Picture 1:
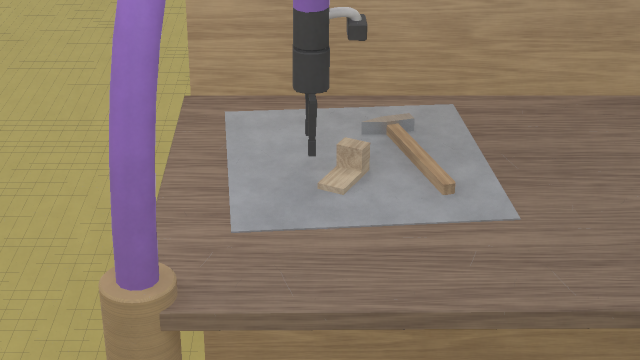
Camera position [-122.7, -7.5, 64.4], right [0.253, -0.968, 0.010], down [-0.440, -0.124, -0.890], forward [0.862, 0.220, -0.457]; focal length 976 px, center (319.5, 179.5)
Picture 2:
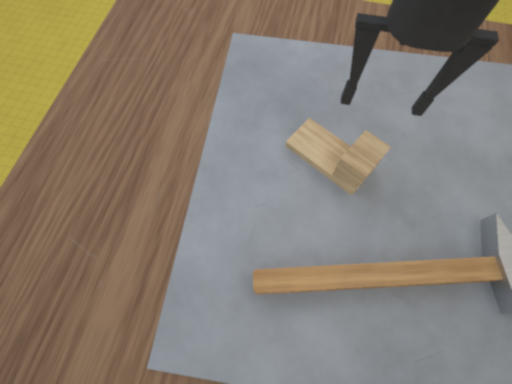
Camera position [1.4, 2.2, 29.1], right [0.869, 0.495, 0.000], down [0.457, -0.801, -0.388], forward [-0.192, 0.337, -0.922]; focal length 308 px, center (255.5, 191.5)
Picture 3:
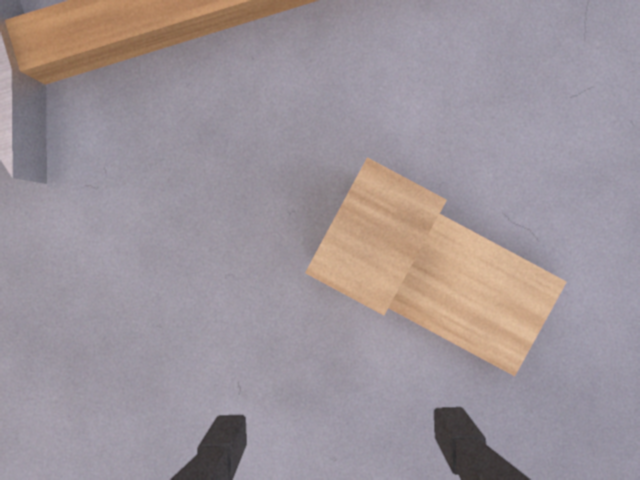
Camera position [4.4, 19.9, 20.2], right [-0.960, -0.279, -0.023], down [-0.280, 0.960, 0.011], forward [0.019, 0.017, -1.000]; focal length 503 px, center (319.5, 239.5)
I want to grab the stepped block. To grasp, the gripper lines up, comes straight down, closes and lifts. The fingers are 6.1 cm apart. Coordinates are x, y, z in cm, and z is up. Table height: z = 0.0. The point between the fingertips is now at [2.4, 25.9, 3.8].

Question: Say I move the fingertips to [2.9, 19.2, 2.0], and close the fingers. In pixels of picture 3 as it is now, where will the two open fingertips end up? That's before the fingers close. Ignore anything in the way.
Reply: [292, 230] and [462, 223]

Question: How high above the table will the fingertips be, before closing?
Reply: 2.0 cm

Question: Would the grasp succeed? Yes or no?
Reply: Yes

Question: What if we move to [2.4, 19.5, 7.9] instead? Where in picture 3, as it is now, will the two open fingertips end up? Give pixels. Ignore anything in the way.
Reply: [291, 244] and [544, 233]

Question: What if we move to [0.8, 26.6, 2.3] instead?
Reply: [289, 446] and [461, 440]

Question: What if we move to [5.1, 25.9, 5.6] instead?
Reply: [146, 428] and [355, 421]
